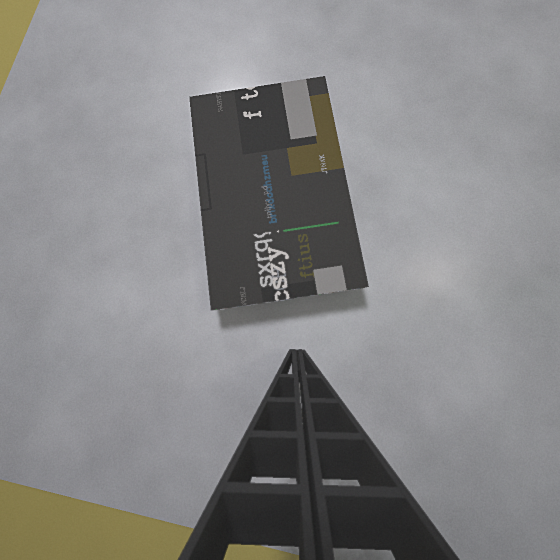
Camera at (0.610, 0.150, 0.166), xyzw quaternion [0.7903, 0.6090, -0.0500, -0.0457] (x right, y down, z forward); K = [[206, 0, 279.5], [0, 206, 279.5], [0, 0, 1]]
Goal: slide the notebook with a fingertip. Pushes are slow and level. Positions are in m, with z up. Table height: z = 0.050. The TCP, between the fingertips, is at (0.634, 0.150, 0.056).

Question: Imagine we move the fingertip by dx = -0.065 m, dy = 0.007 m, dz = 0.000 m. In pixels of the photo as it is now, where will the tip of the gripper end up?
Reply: (278, 232)

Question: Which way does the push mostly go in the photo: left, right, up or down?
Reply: up

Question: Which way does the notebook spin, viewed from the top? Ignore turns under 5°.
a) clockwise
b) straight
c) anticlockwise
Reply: b
